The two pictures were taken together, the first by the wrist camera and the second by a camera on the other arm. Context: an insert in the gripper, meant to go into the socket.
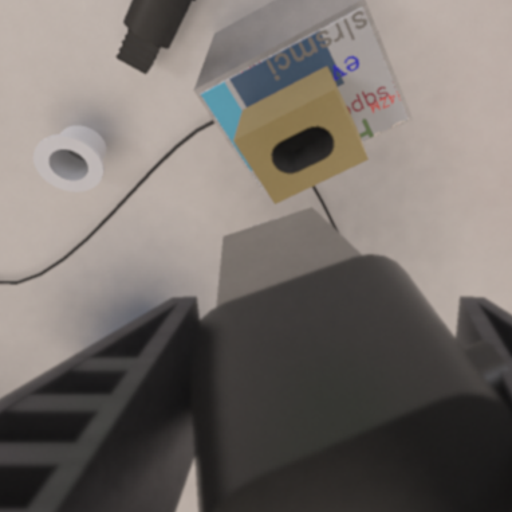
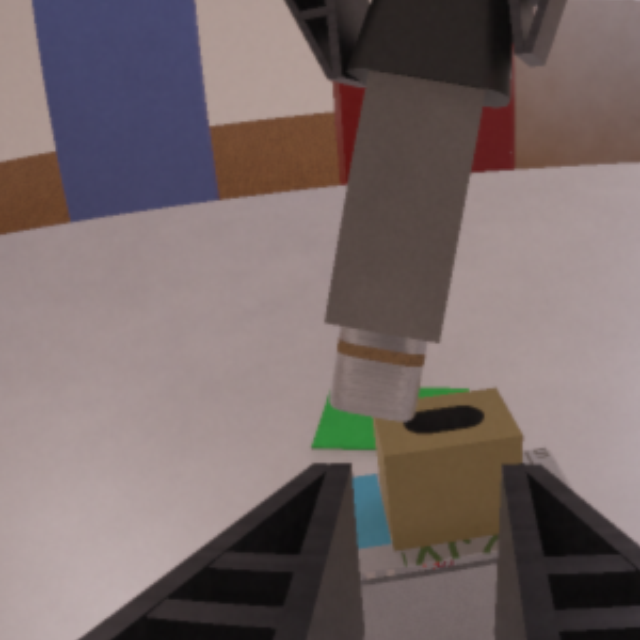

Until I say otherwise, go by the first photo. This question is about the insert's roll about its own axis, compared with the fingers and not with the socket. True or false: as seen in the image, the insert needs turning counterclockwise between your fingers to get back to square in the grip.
False
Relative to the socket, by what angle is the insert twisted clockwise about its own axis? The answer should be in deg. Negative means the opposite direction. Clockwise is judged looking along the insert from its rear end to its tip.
13
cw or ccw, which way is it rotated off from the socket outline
cw
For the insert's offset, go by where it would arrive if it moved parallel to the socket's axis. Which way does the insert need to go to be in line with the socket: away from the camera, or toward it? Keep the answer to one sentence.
It needs to go toward the camera.
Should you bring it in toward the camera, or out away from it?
In toward the camera
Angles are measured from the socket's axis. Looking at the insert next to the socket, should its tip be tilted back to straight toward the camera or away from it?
Its tip should be tilted back toward the camera.
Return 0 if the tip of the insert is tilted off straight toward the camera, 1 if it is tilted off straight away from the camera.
1
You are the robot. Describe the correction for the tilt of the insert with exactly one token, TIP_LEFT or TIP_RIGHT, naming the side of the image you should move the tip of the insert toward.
TIP_RIGHT
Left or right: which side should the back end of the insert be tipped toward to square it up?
Left
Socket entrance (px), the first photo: (302, 150)
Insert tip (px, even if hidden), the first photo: (272, 235)
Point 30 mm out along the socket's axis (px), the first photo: (306, 207)
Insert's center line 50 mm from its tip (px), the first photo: (299, 308)
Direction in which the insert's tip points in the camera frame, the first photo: [-0.23, -0.19, 0.95]
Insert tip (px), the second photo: (371, 410)
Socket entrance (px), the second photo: (444, 419)
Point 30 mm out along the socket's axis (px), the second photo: (437, 286)
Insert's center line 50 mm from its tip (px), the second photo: (417, 143)
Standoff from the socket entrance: 11.8 mm
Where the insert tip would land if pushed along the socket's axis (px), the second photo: (377, 463)
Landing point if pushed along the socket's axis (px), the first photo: (273, 212)
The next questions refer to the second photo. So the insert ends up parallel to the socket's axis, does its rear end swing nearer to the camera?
Yes
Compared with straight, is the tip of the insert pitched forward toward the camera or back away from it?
The tip is pitched forward toward the camera.
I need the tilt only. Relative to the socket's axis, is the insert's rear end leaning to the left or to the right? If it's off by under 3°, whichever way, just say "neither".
Right
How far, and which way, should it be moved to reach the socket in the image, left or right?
14.3 mm right
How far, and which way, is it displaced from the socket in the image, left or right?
14.3 mm left
